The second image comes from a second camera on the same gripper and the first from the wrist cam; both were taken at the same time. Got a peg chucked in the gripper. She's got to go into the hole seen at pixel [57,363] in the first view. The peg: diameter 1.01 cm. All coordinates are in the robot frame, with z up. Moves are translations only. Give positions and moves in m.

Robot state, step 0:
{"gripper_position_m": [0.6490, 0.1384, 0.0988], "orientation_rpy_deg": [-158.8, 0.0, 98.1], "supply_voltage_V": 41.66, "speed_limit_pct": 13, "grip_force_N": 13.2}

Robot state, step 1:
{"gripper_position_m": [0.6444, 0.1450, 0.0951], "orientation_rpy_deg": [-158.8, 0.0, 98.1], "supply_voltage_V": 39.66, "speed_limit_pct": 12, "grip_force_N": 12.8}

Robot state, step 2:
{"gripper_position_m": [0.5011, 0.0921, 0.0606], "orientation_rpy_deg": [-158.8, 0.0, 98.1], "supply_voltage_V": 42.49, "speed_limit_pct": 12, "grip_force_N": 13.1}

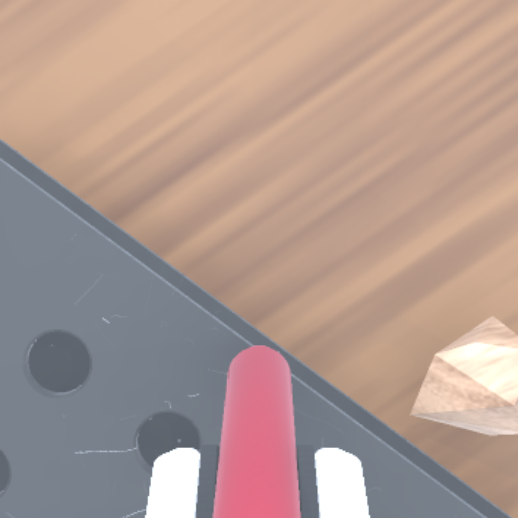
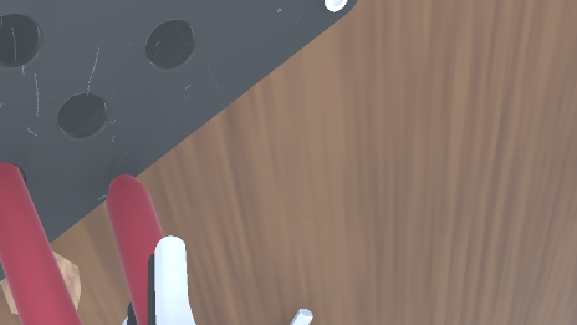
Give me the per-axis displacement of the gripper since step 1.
[-0.1433, -0.0529, -0.0345]
